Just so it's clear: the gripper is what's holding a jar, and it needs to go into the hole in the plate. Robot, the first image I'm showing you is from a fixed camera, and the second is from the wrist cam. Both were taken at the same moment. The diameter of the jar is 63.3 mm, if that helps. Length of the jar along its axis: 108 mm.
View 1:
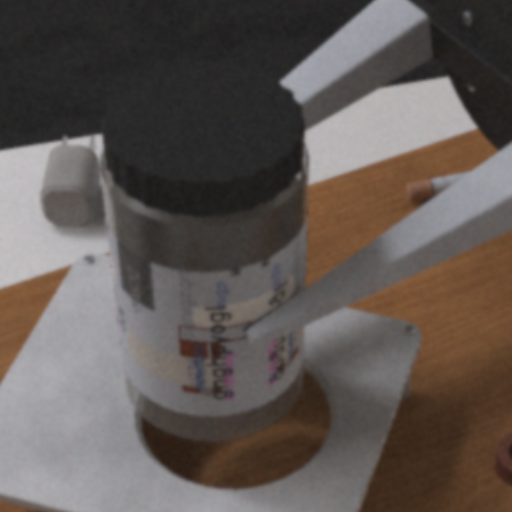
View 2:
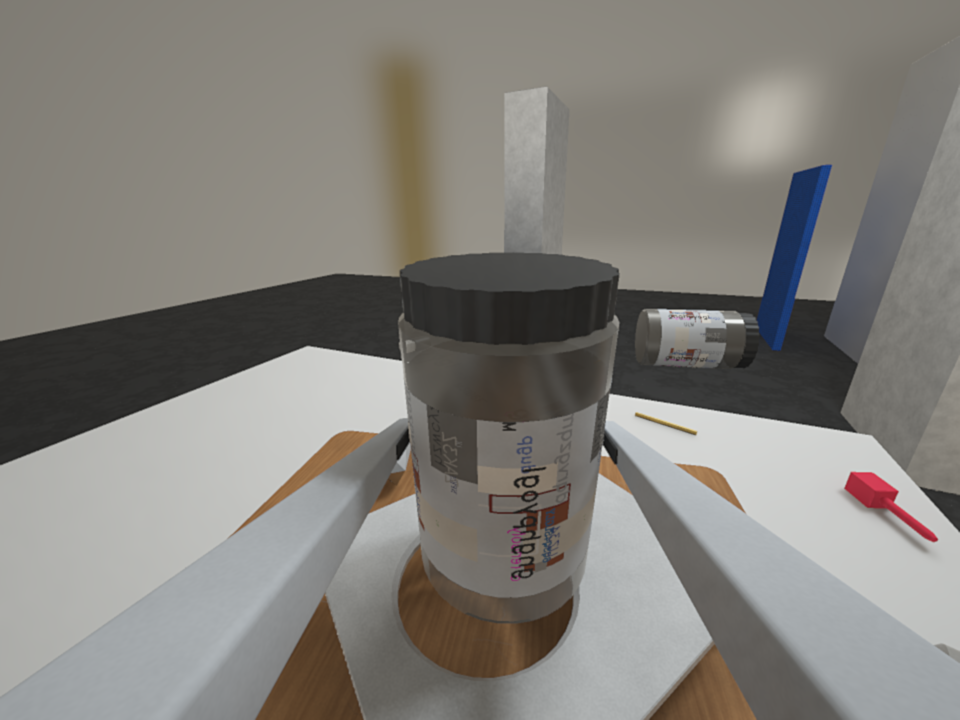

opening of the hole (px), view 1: [235, 411]
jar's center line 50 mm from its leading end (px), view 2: [504, 438]
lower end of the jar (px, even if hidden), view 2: [503, 544]
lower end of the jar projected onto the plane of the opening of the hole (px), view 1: [216, 403]
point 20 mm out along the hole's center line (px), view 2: [484, 537]
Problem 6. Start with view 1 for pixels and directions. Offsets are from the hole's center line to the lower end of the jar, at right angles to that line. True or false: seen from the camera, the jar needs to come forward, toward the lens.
True
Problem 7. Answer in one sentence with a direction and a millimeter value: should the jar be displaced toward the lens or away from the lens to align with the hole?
It should be displaced 4.2 mm toward the lens.
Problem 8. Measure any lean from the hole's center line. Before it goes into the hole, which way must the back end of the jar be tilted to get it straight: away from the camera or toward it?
The back end must be tilted 2° toward the camera.
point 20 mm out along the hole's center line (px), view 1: [233, 372]
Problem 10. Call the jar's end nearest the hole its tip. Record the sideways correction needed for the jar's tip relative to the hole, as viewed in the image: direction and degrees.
Right, 2°
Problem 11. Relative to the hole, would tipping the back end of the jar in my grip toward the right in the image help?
No
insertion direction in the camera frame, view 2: [0.02, 0.93, 0.36]
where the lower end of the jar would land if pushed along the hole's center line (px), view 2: [503, 568]
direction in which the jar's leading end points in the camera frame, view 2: [0.01, 0.92, 0.40]
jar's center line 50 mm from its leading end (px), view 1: [209, 270]
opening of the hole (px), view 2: [485, 576]
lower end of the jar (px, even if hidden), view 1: [214, 379]
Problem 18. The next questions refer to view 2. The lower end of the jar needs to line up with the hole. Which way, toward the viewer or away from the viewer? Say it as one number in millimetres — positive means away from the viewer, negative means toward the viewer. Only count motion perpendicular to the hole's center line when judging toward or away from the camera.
-3.5
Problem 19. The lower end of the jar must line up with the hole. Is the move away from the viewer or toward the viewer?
toward
